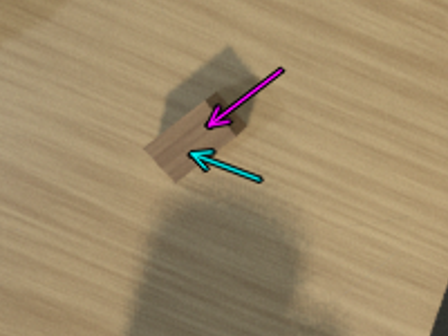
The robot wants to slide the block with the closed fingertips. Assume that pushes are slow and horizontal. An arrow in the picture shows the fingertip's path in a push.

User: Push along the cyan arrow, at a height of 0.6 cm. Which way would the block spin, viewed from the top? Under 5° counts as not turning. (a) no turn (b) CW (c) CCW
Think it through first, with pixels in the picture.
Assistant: The push goes from (259, 179) to (192, 153).
In the picture, it goes mostly left.
The center of mass is at (196, 137).
The push's line passes below the center of mass.
Pushing left, below the center of mass, turns it clockwise.
Answer: b
